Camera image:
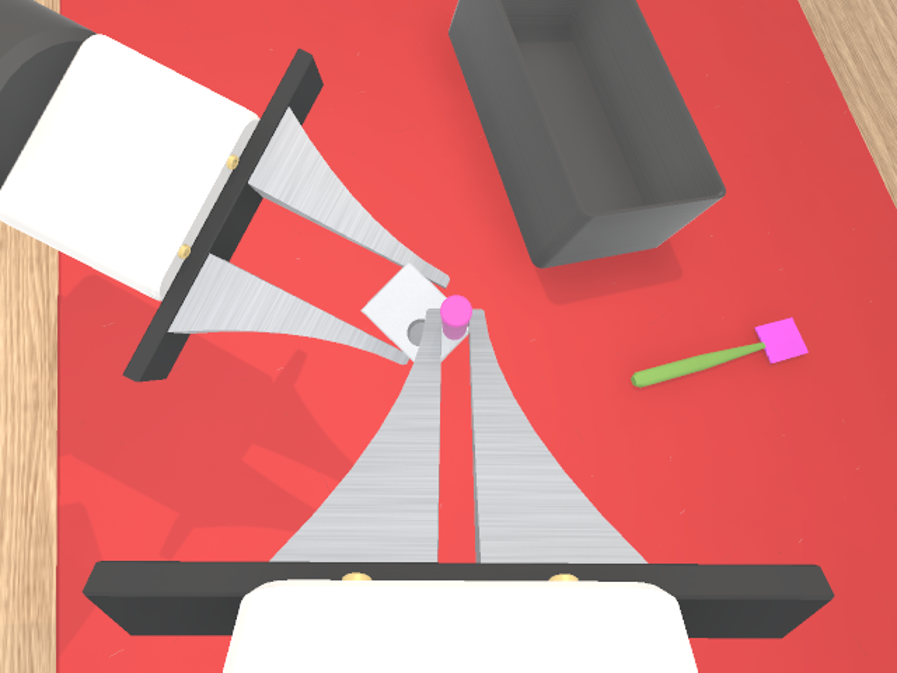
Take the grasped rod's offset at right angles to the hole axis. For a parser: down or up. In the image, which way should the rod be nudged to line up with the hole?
down

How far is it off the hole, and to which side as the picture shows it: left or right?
11.2 mm to the right

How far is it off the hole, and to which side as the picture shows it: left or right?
11.2 mm to the right

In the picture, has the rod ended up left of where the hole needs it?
No
